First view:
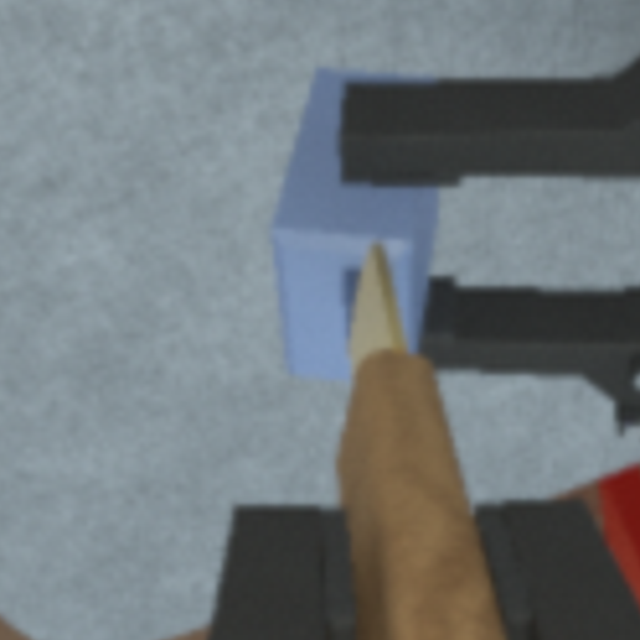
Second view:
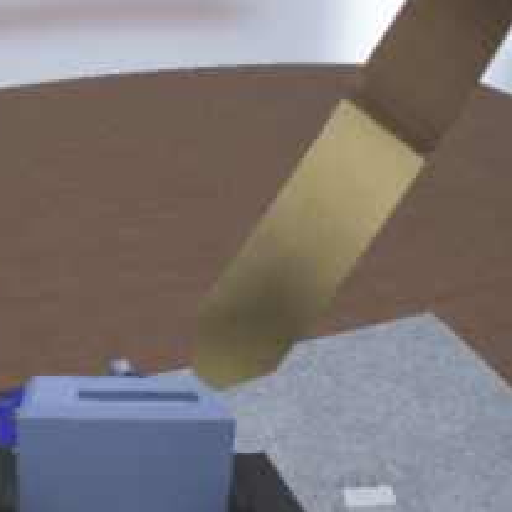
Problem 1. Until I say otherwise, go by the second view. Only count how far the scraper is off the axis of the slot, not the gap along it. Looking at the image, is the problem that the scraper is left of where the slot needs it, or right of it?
It's right of it.
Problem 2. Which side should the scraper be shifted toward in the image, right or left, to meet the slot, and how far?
Left, 10.6 mm
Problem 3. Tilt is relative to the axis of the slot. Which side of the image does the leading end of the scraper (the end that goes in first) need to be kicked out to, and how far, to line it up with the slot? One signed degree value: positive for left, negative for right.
-32°
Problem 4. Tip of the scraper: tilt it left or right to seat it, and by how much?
Right by 32°
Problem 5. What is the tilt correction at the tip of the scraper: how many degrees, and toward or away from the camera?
7° toward the camera
